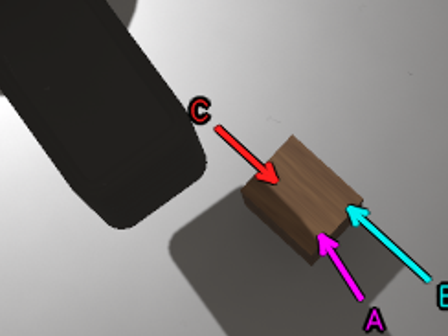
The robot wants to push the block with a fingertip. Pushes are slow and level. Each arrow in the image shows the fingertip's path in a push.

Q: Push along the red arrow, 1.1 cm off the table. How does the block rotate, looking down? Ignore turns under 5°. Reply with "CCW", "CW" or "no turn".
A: no turn
